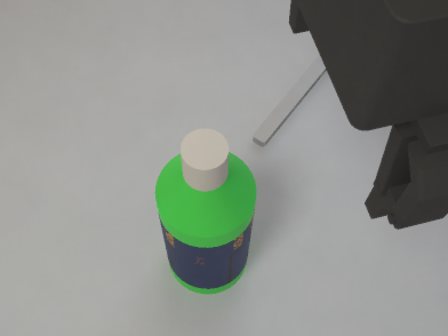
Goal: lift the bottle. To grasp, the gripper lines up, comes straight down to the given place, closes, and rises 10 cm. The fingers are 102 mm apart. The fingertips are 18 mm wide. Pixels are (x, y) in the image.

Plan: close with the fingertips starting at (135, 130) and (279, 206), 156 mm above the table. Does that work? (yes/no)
yes
